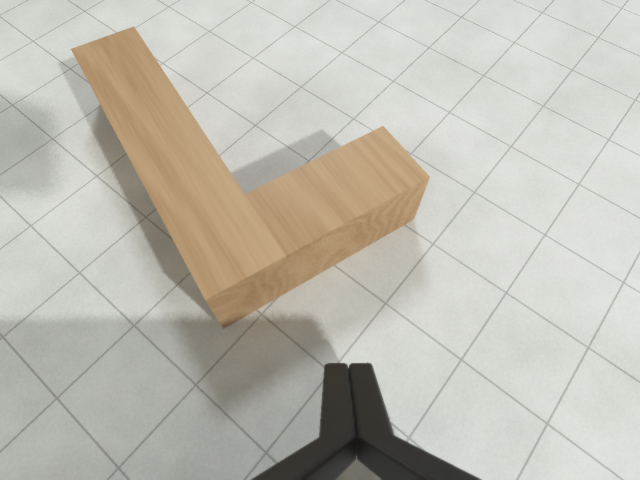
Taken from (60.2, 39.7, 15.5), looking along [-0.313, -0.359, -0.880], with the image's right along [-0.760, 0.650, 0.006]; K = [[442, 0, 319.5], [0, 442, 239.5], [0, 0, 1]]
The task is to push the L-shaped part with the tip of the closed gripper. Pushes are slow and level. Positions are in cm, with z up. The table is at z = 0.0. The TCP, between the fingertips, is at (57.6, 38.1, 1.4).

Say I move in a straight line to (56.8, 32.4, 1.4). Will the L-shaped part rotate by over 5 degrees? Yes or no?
No
